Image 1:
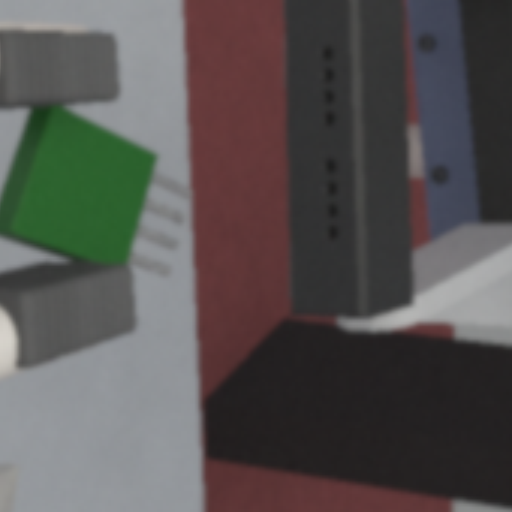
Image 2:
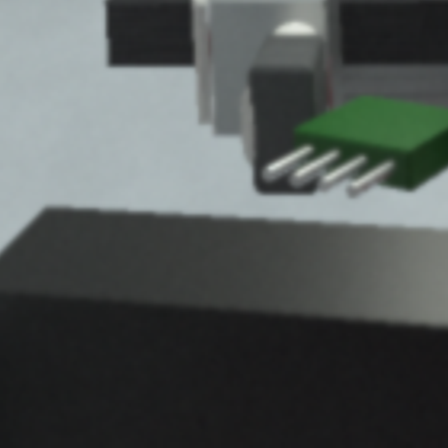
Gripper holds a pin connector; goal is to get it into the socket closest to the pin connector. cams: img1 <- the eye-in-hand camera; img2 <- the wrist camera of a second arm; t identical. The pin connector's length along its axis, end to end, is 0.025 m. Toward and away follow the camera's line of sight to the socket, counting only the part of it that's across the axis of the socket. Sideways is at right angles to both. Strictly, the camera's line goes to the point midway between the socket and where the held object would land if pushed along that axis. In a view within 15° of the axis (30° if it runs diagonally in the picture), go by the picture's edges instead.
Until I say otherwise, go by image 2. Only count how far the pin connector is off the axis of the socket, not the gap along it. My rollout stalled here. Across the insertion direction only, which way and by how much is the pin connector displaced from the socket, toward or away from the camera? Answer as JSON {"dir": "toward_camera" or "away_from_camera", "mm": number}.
{"dir": "away_from_camera", "mm": 4.6}
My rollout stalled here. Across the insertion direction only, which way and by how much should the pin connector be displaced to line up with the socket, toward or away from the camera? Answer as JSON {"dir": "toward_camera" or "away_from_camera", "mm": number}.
{"dir": "toward_camera", "mm": 4.6}
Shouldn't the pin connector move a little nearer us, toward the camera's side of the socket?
Yes
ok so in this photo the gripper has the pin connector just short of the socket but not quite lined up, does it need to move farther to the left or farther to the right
farther to the right
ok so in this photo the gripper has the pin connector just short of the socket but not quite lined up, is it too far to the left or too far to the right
too far to the left
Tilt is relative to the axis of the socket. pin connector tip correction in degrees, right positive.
19
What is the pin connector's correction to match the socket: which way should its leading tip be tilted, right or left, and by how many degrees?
Right, 19 degrees
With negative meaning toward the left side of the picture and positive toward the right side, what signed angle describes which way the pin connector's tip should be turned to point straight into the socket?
+19°
